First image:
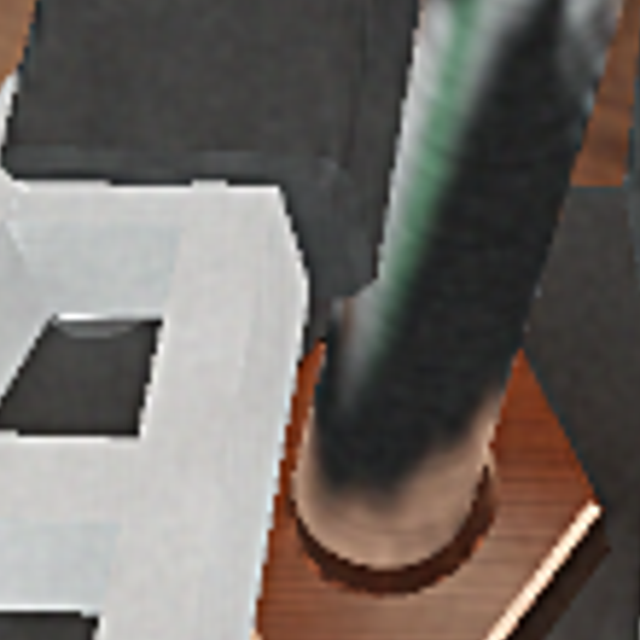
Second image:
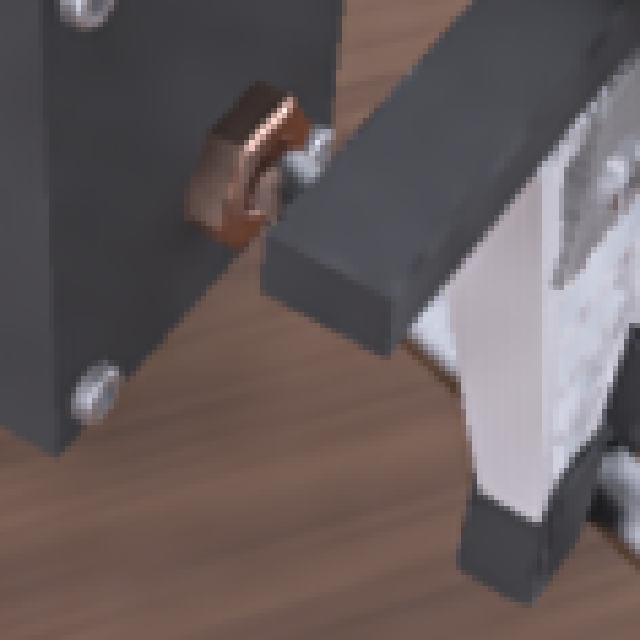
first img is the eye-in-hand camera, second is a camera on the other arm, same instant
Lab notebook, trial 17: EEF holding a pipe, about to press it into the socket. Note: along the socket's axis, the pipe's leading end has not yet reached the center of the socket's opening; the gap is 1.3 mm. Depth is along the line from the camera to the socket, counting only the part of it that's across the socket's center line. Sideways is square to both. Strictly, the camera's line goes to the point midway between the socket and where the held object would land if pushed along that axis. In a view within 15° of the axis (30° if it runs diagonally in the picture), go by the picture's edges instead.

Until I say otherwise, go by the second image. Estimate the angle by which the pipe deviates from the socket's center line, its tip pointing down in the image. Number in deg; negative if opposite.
-14
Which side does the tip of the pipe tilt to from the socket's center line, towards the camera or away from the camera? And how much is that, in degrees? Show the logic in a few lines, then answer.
If it were straight, the pipe would be seen about 71° from end-on
It's seen about 66° from end-on
Its tail end leans 71 - 66 = 5° towards the camera, so its tip points away from the camera
Final answer: away, 5 degrees
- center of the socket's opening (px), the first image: [392, 497]
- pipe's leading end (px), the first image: [383, 486]
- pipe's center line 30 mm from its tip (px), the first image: [496, 68]
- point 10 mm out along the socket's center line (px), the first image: [358, 386]
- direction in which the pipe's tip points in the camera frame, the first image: [-0.27, 0.64, 0.72]
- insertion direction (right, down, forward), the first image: [-0.01, 0.61, 0.79]
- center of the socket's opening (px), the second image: [268, 176]
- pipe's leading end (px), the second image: [280, 180]
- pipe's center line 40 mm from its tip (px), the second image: [568, 449]
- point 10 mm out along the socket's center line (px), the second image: [354, 220]
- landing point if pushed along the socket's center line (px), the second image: [269, 174]
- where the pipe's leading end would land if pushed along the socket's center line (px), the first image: [388, 500]
